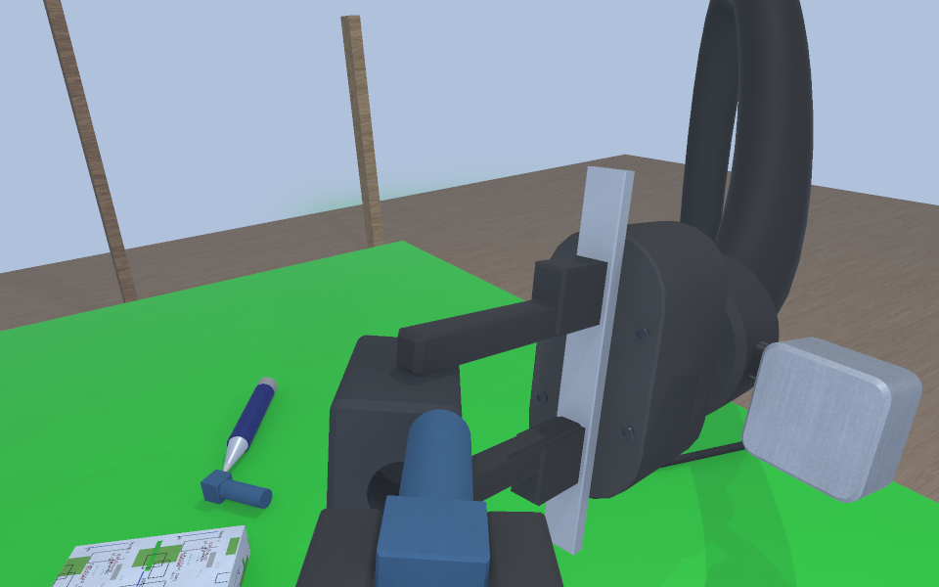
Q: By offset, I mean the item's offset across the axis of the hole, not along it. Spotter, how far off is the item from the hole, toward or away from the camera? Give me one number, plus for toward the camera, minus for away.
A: +15 mm
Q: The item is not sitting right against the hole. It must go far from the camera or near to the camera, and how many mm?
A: Far from the camera, by 15 mm.
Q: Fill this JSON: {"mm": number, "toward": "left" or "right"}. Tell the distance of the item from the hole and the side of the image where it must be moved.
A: {"mm": 7, "toward": "left"}
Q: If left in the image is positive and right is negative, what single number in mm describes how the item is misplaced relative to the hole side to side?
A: -7 mm
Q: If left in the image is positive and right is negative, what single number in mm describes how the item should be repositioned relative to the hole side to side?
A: +7 mm
